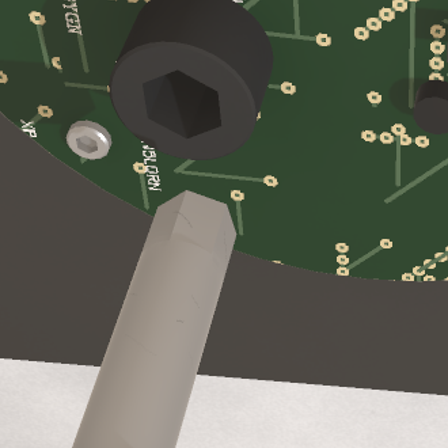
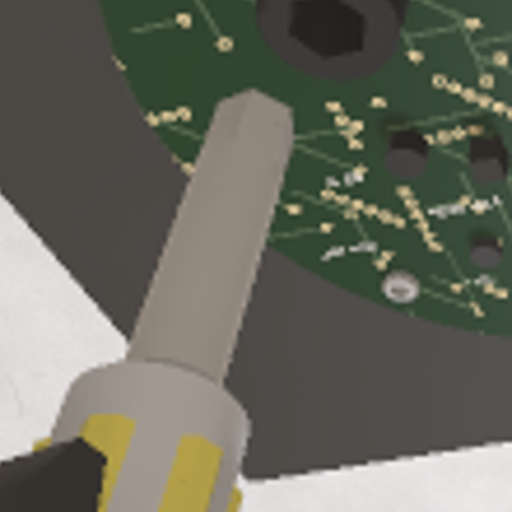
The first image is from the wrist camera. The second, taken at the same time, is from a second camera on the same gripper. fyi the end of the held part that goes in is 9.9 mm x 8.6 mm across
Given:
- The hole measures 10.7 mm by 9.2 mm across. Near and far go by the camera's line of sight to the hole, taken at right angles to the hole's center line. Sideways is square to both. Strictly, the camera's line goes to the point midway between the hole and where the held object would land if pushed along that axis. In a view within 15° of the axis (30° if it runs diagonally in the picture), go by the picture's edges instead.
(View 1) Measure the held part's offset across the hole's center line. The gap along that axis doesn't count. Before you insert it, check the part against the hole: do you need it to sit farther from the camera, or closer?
Closer
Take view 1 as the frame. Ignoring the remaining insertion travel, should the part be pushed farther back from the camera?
No.
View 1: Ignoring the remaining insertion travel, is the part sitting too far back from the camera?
Yes.
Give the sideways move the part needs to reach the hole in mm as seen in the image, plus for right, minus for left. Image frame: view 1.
-6.3 mm
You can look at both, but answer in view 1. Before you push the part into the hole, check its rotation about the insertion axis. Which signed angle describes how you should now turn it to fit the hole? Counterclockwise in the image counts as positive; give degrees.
-10°
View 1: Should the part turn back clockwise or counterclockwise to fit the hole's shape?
clockwise
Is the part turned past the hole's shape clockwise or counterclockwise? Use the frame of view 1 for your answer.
counterclockwise
